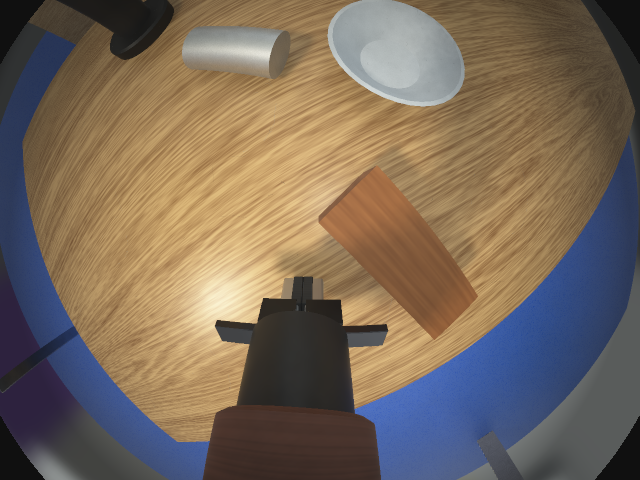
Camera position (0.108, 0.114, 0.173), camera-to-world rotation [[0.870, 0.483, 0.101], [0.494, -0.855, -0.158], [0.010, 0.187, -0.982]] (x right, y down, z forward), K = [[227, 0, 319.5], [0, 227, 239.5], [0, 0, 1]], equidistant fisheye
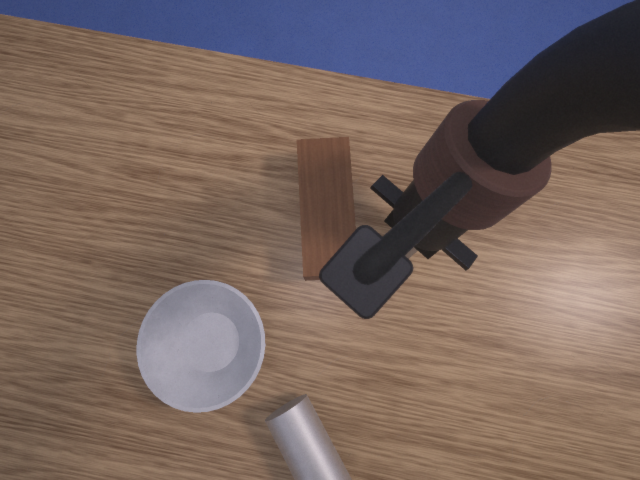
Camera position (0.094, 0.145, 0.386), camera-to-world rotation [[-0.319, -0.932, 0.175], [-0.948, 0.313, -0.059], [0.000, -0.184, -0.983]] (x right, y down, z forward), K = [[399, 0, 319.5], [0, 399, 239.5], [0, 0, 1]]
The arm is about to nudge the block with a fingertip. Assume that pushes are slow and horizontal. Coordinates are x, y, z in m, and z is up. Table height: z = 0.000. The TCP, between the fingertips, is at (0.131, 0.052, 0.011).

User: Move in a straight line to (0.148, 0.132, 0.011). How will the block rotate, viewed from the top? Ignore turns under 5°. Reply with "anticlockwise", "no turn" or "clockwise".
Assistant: clockwise
